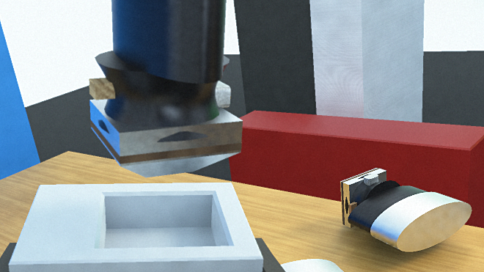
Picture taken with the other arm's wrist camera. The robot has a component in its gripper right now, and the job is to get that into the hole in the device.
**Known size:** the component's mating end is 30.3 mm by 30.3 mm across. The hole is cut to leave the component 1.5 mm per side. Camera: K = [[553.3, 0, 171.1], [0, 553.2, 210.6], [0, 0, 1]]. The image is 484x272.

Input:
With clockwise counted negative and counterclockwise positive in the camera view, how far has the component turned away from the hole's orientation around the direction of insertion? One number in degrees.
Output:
+16°
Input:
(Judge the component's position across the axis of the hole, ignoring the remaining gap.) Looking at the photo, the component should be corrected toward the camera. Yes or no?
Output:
No
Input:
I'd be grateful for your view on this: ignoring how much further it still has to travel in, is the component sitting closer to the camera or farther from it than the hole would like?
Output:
closer
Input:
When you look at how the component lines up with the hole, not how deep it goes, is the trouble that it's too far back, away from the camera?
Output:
No
